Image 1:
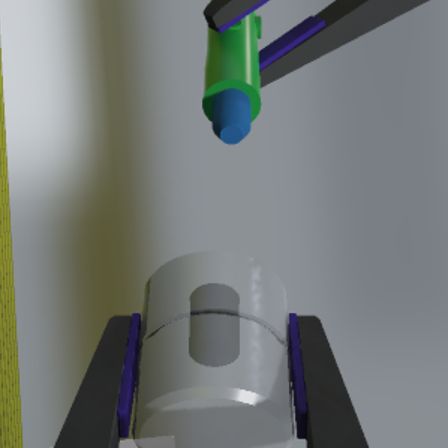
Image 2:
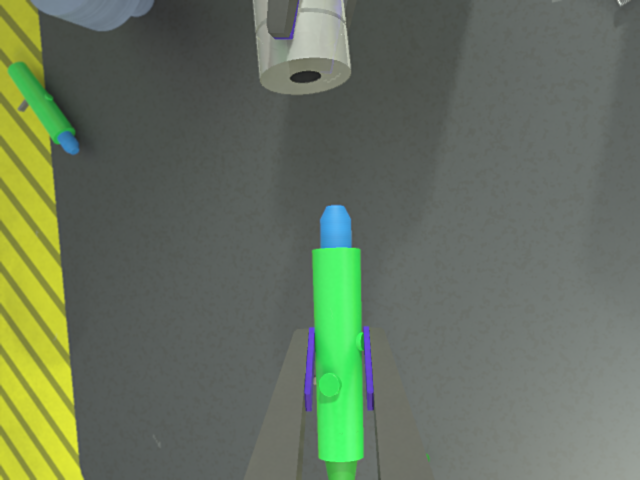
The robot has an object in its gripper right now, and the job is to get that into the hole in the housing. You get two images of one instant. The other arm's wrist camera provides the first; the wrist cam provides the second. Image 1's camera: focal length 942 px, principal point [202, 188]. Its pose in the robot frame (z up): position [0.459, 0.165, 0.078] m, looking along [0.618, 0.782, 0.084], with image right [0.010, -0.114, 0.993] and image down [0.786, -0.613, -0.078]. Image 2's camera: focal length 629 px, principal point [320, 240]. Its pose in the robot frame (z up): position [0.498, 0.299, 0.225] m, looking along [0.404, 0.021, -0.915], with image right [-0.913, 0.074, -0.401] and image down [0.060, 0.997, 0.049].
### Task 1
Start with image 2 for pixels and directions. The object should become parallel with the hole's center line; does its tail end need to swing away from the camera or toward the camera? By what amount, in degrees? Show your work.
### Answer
If it were straight, the object would be seen about 79° from end-on
It's seen about 81° from end-on
Its tail end leans 81 - 79 = 2° away from the camera, so its tip points toward the camera
=> 2 deg toward
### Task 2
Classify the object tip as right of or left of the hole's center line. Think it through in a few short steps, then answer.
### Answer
Tip at [335, 206], hole at [305, 77]
Gap along the axis ≈ 32.1 mm
Pushed straight in, it lands at [321, 68]
Its miss has a component of 16.4 px right
Scale that way ≈ 4.35 px/mm
Offset = 16.4 / 4.35 = 3.8 mm
=> right
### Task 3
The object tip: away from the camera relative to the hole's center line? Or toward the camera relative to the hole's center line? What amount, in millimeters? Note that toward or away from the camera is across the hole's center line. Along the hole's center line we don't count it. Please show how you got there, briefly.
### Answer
Image 2: tip at [335, 206], hole at [305, 77]
Image 1: tip at [231, 135], hole at [214, 299]
Let g be the gap along the axis, d the offset away from image 2's camera, and s the offset to the right in image 2
s ≈ 3.8 mm
In image 2 it looks 28.1 mm out along the axis: 0.93 g + 0.38 d - 0.01 s = 28.1
In image 1 it looks 2.5 mm across the axis (right is positive): -0.92 d - 0.39 s = 2.5
Solving: g = 32.0 mm, d = -4.3 mm
=> 4.3 mm toward
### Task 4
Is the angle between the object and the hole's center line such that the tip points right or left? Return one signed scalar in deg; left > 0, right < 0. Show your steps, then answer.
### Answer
Tip at [335, 206]
50 mm back along its center line: [340, 441]
If it were straight, that would be at [358, 441]
The difference has a component of 18.1 px left
At about 4.76 px/mm, that's 18.1 / 4.76 = 3.8 mm
Its tail end leans asin(3.8 / 50) = 4° that way, so its tip points right
=> -4
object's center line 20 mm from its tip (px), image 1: [231, 73]
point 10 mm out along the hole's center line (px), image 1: [215, 250]
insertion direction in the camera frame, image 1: [-0.02, 0.68, -0.73]
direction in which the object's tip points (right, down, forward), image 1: [-0.03, 0.62, -0.78]
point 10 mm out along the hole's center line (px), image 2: [309, 118]
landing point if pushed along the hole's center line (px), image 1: [232, 276]
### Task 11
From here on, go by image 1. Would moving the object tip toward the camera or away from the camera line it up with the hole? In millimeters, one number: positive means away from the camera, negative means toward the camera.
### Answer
5.1
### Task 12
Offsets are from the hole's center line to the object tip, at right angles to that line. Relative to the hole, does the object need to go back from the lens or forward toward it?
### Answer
Back from the lens, 5.1 mm.
